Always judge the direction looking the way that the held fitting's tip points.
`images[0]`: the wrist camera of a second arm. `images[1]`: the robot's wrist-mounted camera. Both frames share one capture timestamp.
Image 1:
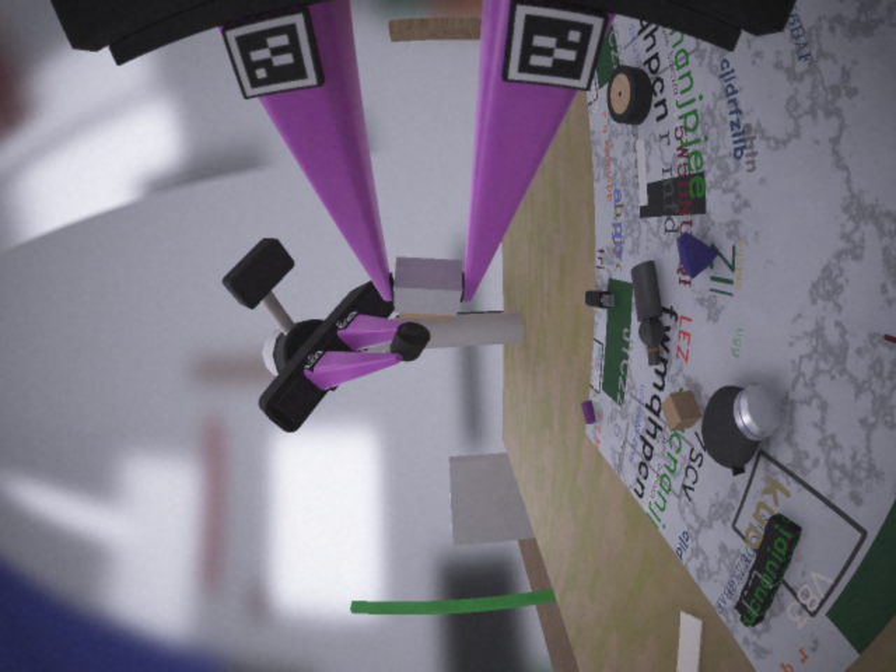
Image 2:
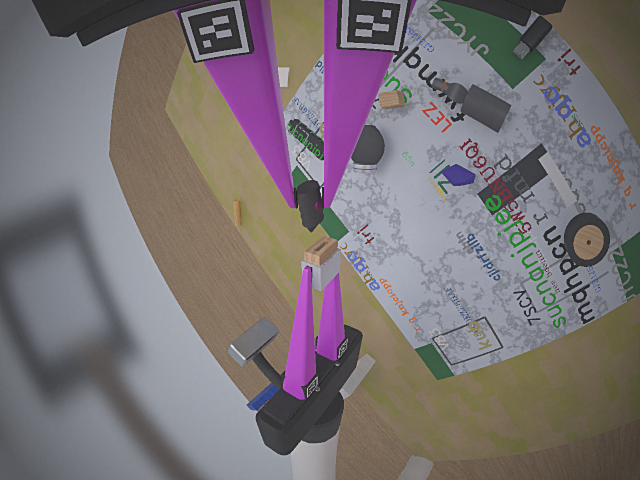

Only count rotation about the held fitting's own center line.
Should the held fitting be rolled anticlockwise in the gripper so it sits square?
yes
